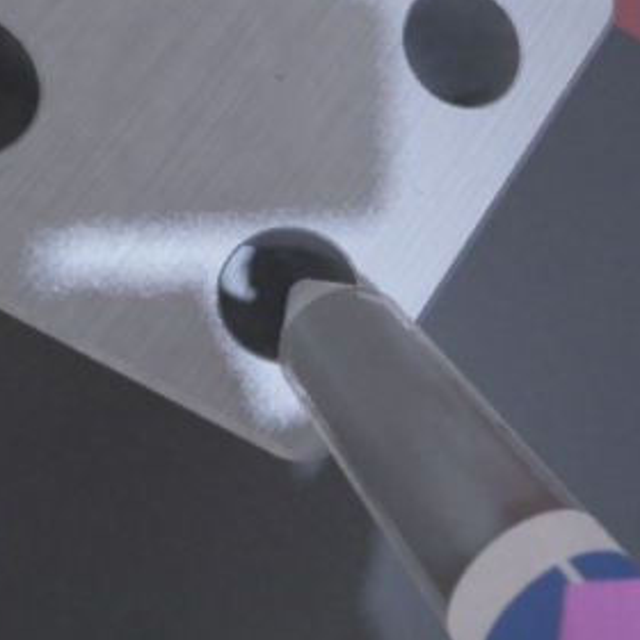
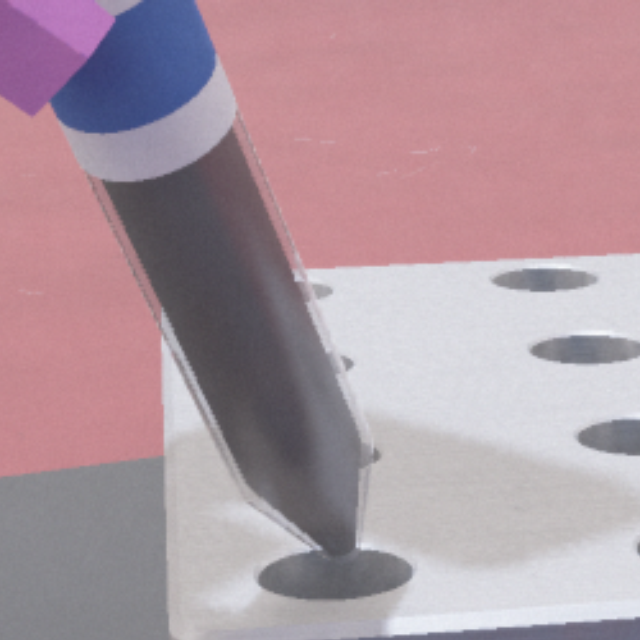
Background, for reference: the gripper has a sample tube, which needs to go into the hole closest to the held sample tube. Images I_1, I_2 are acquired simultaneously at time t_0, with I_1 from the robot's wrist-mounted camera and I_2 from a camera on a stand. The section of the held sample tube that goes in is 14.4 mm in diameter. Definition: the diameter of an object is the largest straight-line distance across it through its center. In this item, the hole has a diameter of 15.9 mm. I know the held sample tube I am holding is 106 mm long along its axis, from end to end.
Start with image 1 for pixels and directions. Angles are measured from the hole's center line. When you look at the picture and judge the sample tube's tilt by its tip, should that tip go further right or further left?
The tip should go further right.
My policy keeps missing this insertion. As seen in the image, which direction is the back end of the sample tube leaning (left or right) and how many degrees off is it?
Right, 9 degrees
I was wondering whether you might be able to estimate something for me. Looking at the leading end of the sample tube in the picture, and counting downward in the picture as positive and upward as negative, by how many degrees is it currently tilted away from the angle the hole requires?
-26°
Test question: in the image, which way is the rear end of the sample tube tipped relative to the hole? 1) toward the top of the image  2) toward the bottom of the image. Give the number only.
2
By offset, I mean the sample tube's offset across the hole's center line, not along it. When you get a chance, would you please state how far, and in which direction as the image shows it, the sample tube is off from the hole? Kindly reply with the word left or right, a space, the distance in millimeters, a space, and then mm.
right 1 mm
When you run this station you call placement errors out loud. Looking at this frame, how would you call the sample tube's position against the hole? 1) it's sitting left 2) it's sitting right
2
